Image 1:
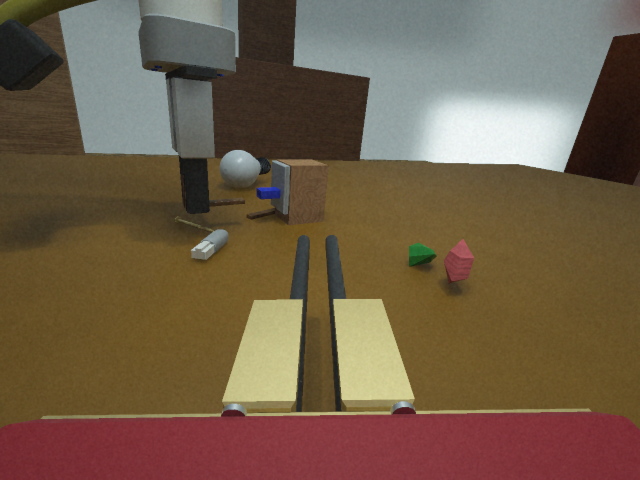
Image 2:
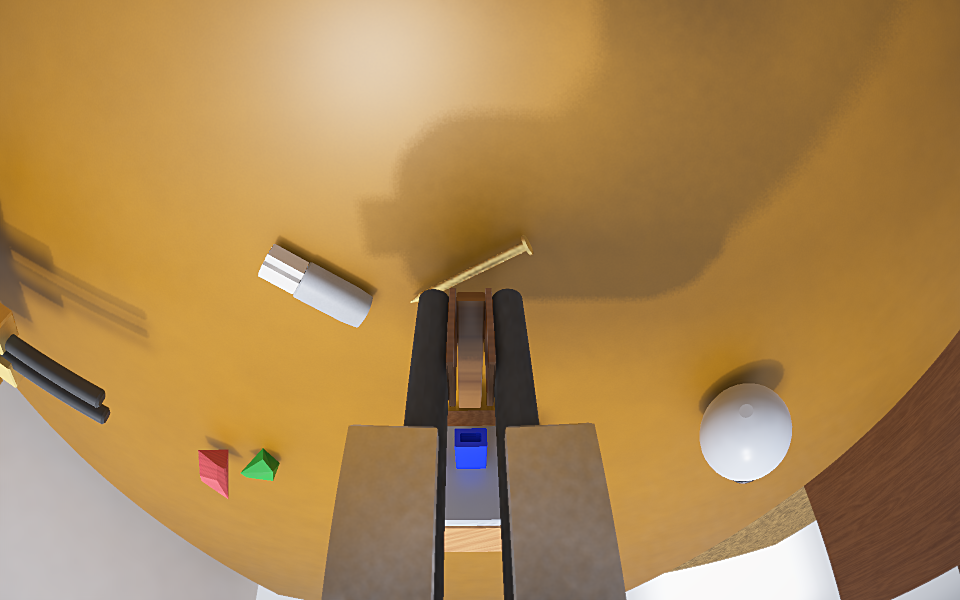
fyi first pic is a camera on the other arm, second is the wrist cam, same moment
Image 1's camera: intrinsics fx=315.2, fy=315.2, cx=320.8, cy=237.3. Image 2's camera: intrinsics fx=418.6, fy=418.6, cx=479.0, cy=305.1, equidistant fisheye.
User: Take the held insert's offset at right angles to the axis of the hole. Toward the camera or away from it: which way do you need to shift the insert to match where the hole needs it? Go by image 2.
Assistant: Toward
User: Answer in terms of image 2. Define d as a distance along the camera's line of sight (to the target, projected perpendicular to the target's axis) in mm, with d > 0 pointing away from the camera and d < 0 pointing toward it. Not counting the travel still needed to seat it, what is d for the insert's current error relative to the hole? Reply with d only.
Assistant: 6.4
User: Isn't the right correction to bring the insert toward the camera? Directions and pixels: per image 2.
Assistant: Yes
